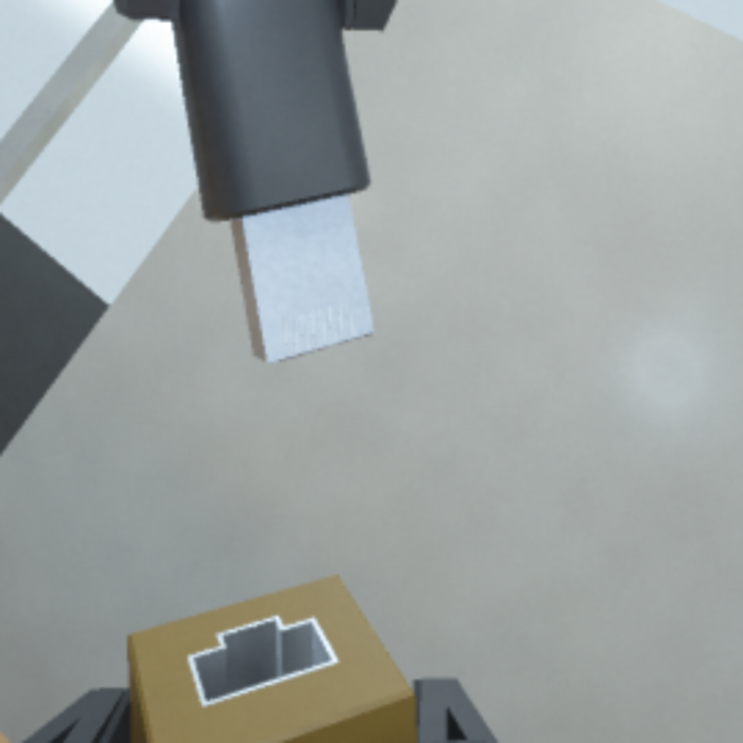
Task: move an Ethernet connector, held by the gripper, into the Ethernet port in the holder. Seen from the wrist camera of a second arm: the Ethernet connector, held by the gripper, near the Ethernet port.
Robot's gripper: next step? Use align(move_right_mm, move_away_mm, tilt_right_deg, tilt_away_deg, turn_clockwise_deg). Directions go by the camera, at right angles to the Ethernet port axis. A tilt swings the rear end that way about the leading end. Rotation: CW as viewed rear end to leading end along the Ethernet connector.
align(-6.4, -5.2, 8, -7, 0)
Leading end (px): (314, 346)
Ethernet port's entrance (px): (262, 659)
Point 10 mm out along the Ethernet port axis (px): (258, 556)
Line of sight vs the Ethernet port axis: 58.4°
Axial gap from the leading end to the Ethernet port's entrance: 29 mm
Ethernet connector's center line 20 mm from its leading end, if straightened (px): (306, 157)
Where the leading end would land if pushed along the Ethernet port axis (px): (324, 618)
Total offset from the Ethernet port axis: 8 mm
